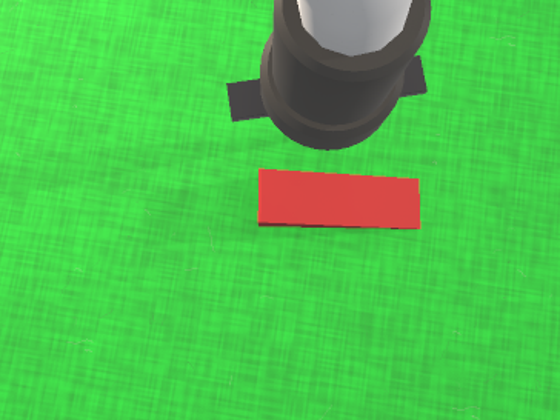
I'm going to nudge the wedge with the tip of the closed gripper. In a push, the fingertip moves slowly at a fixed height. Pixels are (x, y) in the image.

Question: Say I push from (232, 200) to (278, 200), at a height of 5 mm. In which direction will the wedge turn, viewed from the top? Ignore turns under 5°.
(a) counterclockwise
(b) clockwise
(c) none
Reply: c
